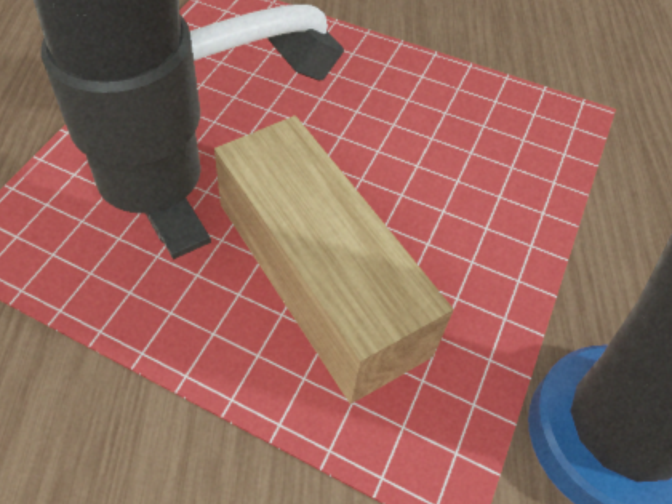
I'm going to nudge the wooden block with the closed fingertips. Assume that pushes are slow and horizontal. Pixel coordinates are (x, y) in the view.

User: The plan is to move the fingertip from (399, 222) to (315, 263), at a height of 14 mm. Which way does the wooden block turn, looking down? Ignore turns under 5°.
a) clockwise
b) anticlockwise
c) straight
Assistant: c
